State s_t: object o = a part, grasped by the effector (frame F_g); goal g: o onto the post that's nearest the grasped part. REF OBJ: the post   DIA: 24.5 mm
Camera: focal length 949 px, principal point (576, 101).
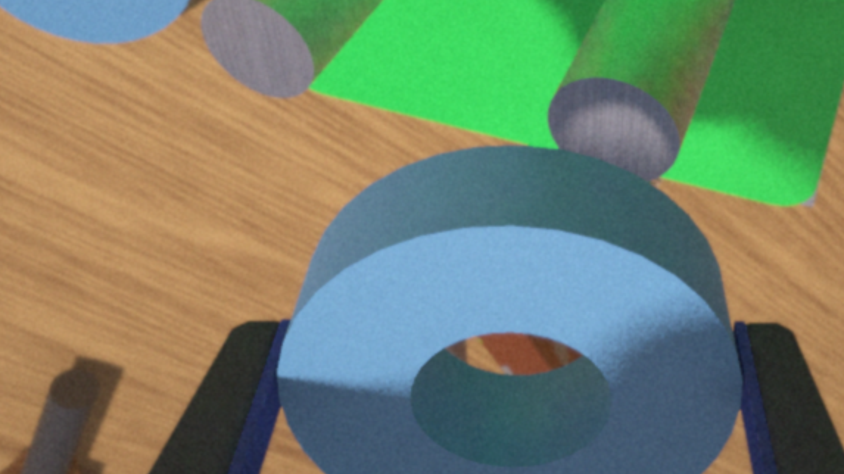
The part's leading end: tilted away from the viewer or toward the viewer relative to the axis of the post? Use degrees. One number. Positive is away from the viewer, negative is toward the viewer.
+14

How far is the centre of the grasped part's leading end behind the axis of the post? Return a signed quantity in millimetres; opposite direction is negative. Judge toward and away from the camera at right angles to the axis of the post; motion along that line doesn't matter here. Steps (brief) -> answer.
Leading end at (516, 312), post at (612, 132)
Gap along the axis ≈ 44.6 mm
Pushed straight on, it lands at (610, 112)
Its miss has a component of 17.9 px toward the viewer
Scale that way ≈ 4.09 px/mm
Offset = 17.9 / 4.09 = 4.4 mm
So: -4.4

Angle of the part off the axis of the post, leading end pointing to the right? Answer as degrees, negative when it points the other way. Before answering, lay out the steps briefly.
Leading end at (516, 312)
10 mm back along its center line: (513, 368)
If it were straight, that would be at (489, 371)
The difference has a component of 20.4 px to the right
At about 7.63 px/mm, that's 20.4 / 7.63 = 2.7 mm
Its tail end leans asin(2.7 / 10) = 16° that way, so its leading end points to the left
So: -16
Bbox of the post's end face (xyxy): [547, 77, 679, 183]
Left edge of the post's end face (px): (549, 103)
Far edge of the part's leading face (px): (471, 441)
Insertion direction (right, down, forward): [0.32, -0.62, 0.72]
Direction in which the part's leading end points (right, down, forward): [-0.01, -0.54, 0.84]
